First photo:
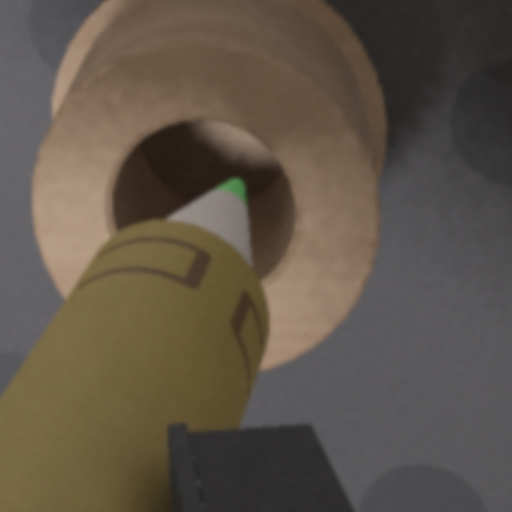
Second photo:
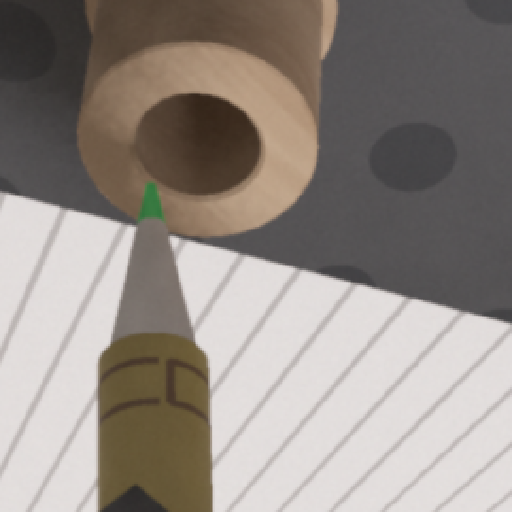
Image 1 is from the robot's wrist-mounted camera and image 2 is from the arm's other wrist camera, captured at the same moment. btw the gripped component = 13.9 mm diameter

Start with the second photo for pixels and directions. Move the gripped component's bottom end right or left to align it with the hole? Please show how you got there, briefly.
Leading end at (151, 185), hole at (197, 149)
Gap along the axis ≈ 6.5 mm
Pushed straight in, it lands at (155, 150)
Its miss has a component of 41.8 px left
Scale that way ≈ 7.44 px/mm
Offset = 41.8 / 7.44 = 5.6 mm
Final answer: Right

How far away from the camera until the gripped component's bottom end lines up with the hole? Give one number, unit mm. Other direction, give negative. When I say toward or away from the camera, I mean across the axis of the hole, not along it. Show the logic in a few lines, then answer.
The second photo: leading end at (151, 185), hole at (197, 149)
The first photo: leading end at (236, 186), hole at (202, 211)
Let g be the gap along the axis, d the offset away from the second photo's camera, and s the offset to the right in the second photo
s ≈ -5.6 mm
In the second photo it looks 5.1 mm out along the axis: 0.67 g + 0.74 d + 0.02 s = 5.1
In the first photo it looks -2.7 mm out along the axis: 0.33 g - 0.58 d + 0.74 s = -2.7
Solving: g = 6.5 mm, d = 1.2 mm
Final answer: -1.2

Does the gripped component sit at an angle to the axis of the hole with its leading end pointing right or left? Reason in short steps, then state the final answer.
Leading end at (151, 185)
30 mm back along its center line: (153, 378)
If it were straight, that would be at (130, 365)
The difference has a component of 24.8 px right
At about 8.14 px/mm, that's 24.8 / 8.14 = 3.0 mm
Its tail end leans asin(3.0 / 30) = 6° that way, so its leading end points left
Final answer: Left

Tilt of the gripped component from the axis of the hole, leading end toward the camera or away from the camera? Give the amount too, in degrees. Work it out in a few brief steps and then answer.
Leading end at (151, 185)
30 mm back along its center line: (153, 378)
If it were straight, that would be at (130, 365)
The difference has a component of 12.1 px away from the camera
At about 5.2 px/mm, that's 12.1 / 5.2 = 2.3 mm
Its tail end leans asin(2.3 / 30) = 4° that way, so its leading end points toward the camera
Final answer: Toward, 4°
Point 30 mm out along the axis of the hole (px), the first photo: (181, 345)
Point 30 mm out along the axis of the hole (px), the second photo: (180, 323)
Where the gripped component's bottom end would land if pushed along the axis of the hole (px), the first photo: (238, 164)

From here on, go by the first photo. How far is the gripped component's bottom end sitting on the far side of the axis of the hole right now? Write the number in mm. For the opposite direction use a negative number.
-5.1

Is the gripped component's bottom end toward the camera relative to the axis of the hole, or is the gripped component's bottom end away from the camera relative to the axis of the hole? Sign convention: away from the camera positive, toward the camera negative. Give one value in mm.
-5.1
